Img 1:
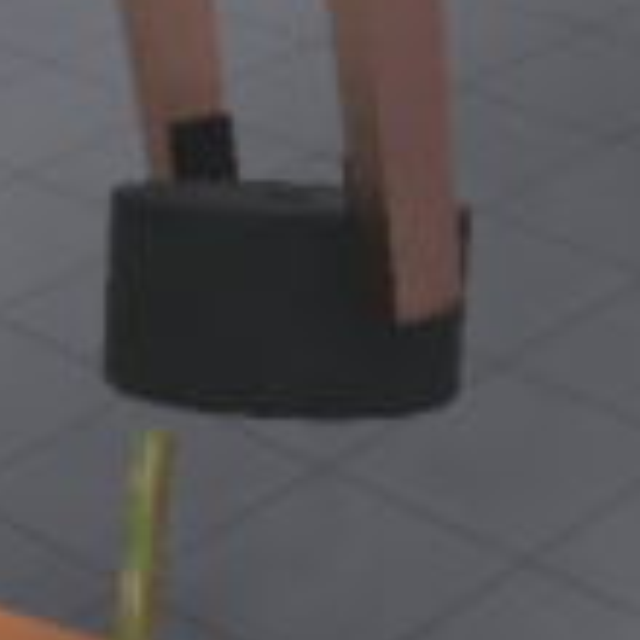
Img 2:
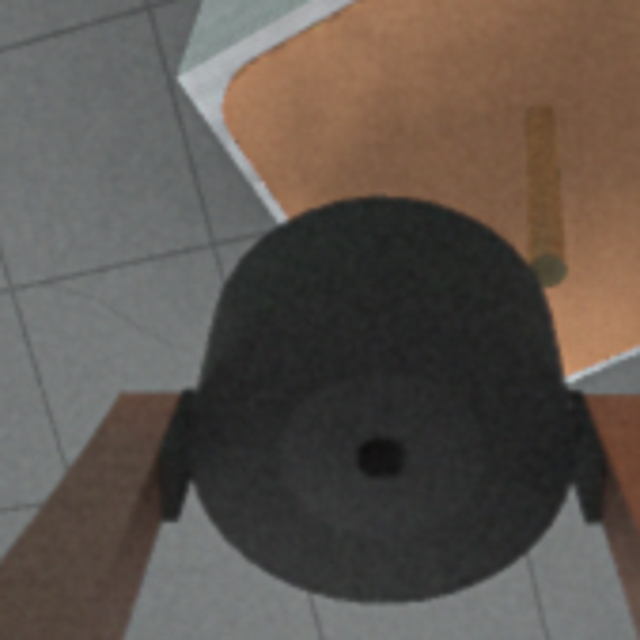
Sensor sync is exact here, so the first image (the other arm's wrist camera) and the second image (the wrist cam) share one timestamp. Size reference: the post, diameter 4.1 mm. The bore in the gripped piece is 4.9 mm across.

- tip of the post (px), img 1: (155, 430)
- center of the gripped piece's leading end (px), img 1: (280, 388)
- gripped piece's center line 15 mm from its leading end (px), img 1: (288, 241)
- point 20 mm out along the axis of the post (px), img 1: (176, 246)
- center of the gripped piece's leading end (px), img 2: (382, 347)
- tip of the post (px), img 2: (548, 271)
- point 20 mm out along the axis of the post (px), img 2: (554, 377)
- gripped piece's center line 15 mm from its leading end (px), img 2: (381, 430)
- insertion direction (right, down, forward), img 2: [0.09, -0.54, 0.84]
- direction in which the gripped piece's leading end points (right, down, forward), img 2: [0.02, -0.51, 0.86]
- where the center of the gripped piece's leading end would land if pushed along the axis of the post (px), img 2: (388, 303)
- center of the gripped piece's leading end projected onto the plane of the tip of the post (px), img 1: (270, 473)

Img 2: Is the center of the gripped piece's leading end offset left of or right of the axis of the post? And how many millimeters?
left, 17.2 mm

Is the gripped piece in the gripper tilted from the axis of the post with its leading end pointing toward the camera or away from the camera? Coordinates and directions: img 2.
away

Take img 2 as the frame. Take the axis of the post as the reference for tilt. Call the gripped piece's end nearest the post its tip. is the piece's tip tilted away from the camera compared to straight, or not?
yes

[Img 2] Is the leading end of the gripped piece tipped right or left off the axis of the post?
left

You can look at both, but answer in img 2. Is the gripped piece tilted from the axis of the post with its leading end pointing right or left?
left

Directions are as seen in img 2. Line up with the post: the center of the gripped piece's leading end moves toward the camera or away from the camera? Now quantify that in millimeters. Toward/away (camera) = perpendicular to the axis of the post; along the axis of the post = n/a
toward, 5.0 mm

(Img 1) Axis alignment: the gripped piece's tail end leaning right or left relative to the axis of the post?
left

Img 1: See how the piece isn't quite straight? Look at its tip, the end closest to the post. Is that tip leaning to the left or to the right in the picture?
Right
